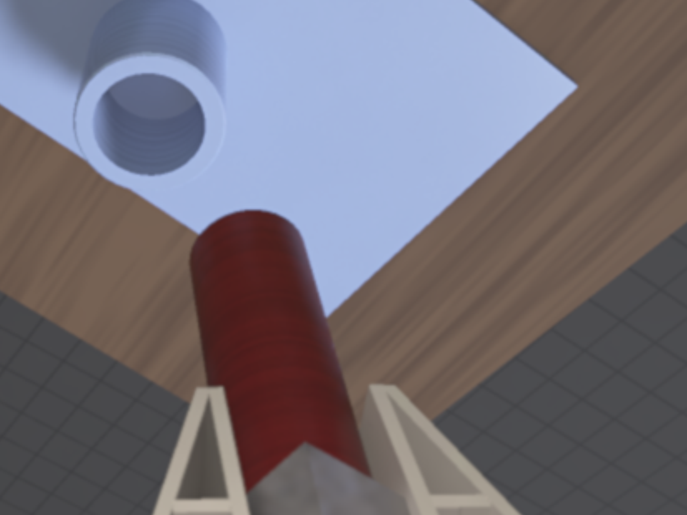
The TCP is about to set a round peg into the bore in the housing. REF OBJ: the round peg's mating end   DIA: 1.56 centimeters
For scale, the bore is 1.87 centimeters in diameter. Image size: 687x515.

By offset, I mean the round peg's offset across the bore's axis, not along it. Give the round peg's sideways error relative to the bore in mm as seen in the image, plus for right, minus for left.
+15.6 mm
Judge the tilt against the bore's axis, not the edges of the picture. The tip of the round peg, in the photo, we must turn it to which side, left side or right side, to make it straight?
right
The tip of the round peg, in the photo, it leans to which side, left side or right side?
left
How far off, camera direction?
3.7 mm too close to the camera.
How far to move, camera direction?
3.7 mm away from the camera.
